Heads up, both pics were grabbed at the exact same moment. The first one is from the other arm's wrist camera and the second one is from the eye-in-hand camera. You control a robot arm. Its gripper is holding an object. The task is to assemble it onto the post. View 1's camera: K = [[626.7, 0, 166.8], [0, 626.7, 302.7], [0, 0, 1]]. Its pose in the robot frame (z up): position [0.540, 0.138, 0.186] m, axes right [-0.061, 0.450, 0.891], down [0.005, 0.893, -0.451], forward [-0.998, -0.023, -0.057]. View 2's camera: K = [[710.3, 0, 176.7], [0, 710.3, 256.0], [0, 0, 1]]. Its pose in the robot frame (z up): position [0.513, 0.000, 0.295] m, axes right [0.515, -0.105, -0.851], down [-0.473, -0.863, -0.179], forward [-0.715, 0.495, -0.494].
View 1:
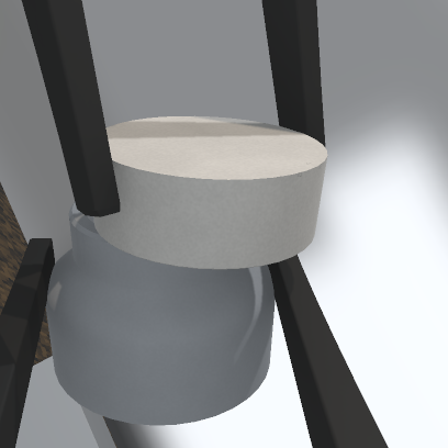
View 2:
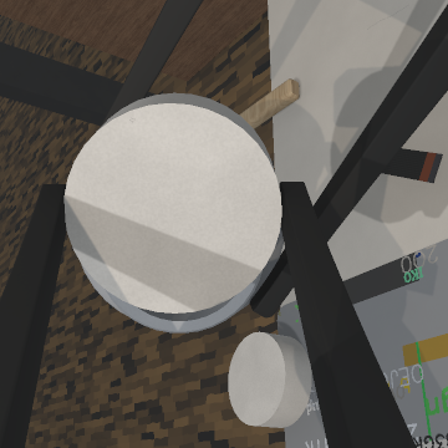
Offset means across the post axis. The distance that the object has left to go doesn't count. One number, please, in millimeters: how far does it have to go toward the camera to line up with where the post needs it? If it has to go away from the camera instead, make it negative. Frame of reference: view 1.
-16.7 mm
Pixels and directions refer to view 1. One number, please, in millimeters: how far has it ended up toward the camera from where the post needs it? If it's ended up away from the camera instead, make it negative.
+16.7 mm
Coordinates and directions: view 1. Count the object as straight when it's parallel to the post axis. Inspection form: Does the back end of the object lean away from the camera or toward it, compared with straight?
The back end leans 2° away from the camera.
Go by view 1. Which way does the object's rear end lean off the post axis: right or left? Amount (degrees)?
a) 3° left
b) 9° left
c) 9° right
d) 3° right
d
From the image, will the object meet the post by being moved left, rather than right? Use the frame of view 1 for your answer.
Yes
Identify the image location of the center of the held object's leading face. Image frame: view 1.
(203, 221)
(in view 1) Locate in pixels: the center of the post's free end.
(158, 205)
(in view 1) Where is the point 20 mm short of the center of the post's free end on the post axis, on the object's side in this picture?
(156, 136)
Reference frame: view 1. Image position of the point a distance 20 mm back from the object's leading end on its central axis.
(208, 146)
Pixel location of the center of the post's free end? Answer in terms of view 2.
(180, 258)
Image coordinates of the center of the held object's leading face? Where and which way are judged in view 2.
(176, 193)
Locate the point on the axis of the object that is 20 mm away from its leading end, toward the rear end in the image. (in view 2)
(172, 212)
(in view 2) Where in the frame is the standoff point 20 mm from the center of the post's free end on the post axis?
(181, 282)
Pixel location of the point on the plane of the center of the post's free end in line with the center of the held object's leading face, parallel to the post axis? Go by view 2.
(176, 191)
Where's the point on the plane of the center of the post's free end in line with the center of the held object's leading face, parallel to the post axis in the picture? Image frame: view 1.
(203, 228)
